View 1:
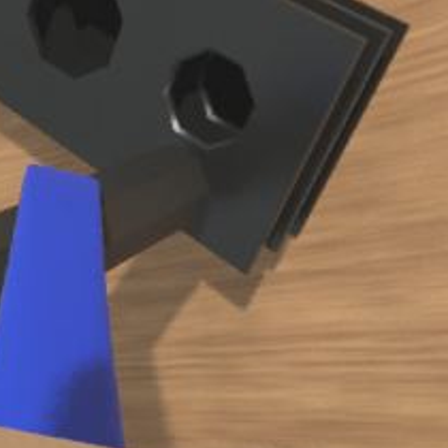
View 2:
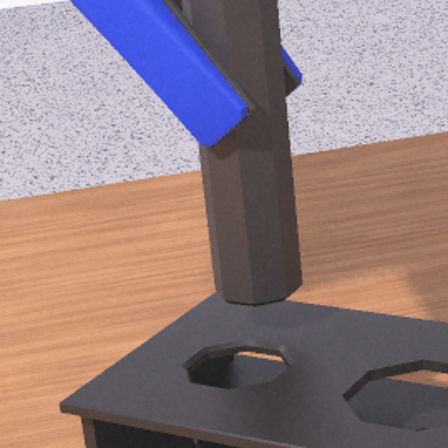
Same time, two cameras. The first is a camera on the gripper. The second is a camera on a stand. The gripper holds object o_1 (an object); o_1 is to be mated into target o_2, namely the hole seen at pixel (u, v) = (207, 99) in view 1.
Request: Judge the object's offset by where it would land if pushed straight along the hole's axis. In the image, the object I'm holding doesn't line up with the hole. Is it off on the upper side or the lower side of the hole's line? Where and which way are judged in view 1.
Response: lower

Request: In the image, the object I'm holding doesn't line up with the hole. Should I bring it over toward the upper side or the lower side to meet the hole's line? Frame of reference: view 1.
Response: upper

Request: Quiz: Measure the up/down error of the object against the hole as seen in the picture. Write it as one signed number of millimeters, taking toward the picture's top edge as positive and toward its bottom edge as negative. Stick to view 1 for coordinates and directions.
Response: -14.8 mm

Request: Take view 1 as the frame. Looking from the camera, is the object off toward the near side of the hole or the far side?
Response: Far side

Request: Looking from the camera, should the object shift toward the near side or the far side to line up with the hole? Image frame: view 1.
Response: Near side
